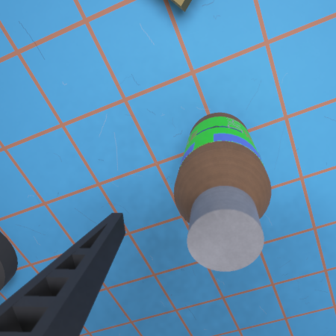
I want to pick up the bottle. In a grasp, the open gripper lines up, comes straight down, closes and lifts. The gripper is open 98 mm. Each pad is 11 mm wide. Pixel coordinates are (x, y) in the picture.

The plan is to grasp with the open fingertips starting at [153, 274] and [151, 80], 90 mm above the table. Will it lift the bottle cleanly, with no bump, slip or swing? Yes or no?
No
